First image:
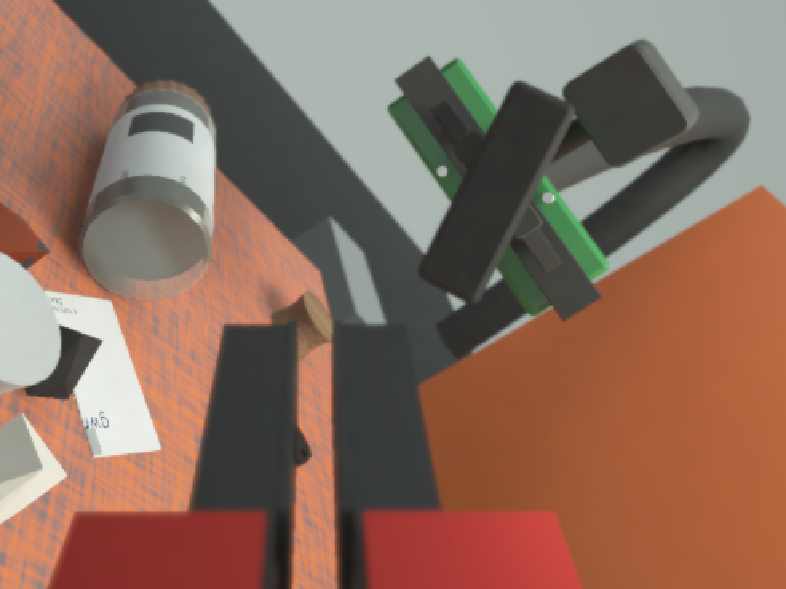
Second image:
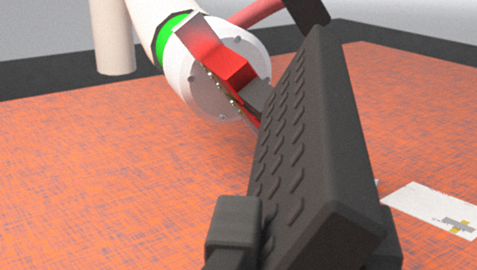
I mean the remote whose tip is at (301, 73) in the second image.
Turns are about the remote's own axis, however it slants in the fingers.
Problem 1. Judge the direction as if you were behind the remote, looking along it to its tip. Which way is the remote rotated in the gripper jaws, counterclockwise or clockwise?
Clockwise

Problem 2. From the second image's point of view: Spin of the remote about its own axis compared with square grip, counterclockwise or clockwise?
Clockwise

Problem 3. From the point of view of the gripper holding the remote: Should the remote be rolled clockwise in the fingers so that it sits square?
No

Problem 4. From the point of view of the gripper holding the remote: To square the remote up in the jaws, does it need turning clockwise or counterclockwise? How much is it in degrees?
29 deg counterclockwise
